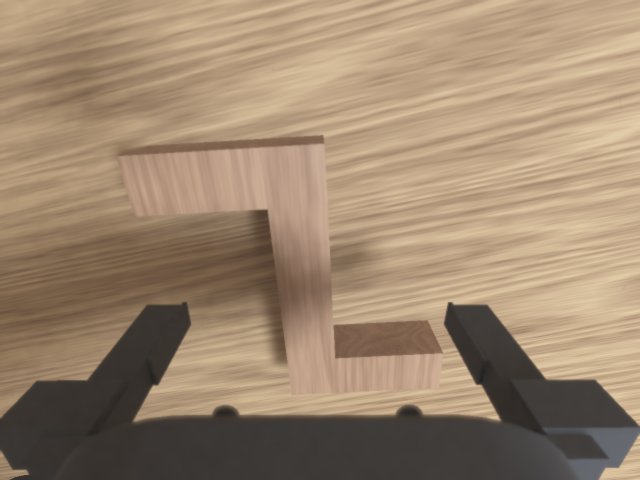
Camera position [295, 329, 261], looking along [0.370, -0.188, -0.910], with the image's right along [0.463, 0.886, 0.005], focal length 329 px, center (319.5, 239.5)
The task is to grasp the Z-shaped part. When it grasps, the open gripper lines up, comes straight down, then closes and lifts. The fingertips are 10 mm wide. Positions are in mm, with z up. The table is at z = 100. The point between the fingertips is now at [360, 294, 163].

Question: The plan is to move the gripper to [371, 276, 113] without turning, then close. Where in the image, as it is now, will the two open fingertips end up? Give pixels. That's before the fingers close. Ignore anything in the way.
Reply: [206, 281] and [383, 281]

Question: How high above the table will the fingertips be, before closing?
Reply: 13 mm

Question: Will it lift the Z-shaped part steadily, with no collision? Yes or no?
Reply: Yes

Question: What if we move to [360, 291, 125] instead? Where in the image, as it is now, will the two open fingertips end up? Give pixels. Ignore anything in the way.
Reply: [212, 265] and [409, 265]

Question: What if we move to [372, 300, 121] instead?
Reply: [244, 271] and [433, 272]

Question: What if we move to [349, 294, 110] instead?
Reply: [213, 230] and [400, 230]

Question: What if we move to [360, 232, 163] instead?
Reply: [62, 372] and [296, 372]

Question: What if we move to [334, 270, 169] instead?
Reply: [72, 294] and [354, 294]

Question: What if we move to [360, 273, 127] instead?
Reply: [179, 283] and [375, 283]

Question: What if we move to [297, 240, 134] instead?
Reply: [9, 204] and [240, 205]
